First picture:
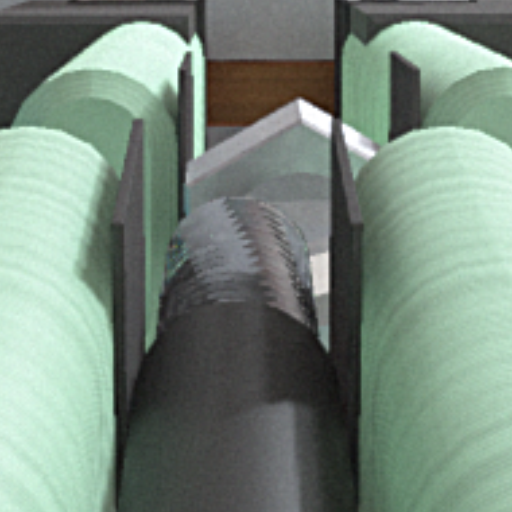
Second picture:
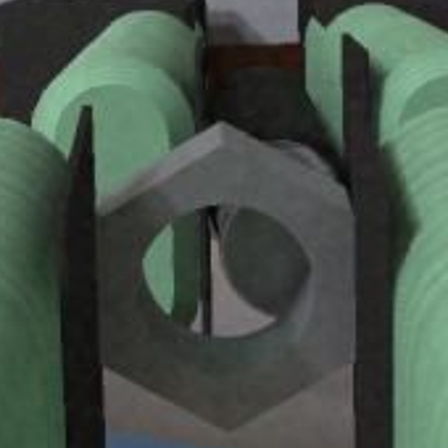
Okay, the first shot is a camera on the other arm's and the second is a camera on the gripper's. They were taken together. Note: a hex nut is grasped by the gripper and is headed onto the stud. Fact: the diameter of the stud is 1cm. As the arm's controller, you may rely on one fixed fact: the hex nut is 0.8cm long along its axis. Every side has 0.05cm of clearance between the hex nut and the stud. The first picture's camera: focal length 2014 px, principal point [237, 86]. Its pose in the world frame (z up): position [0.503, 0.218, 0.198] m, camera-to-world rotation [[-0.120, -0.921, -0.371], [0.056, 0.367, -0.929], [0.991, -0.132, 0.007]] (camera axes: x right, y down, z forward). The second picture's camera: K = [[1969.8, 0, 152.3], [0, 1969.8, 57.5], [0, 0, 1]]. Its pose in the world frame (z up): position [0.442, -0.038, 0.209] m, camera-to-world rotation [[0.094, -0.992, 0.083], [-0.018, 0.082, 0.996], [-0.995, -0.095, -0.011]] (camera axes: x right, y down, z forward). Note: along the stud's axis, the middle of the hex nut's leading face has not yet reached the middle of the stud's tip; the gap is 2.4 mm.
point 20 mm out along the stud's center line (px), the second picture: [303, 308]
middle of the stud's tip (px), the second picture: [290, 250]
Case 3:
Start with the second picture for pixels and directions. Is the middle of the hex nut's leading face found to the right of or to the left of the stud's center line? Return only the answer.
left
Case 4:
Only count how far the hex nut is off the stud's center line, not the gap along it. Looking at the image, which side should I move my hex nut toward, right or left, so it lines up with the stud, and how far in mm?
Right, 4.5 mm
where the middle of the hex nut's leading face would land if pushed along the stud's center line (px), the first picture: [303, 262]
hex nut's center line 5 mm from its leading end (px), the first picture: [299, 235]
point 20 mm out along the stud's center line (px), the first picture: [237, 183]
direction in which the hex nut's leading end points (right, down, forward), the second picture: [0.03, -0.15, 0.99]
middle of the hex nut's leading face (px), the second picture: [224, 256]
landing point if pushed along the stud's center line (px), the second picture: [224, 250]
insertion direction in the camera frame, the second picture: [0.03, -0.07, 1.00]
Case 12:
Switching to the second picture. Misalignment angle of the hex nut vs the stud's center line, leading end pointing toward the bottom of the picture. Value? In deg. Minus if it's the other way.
-4
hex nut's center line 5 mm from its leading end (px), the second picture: [225, 276]
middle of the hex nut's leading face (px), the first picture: [302, 251]
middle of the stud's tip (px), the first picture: [237, 263]
